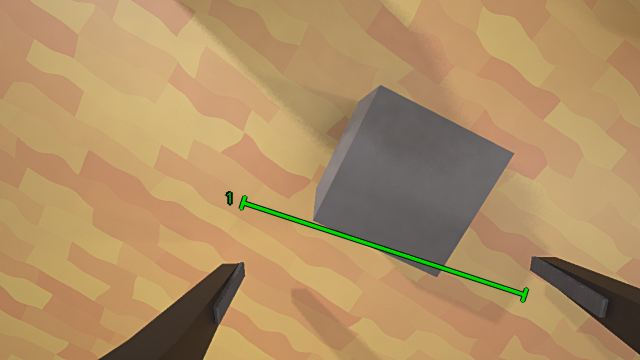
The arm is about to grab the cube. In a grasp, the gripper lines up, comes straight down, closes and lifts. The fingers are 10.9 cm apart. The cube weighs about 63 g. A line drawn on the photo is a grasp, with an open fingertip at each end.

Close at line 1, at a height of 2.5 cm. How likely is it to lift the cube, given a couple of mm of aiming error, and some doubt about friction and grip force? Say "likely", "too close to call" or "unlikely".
unlikely
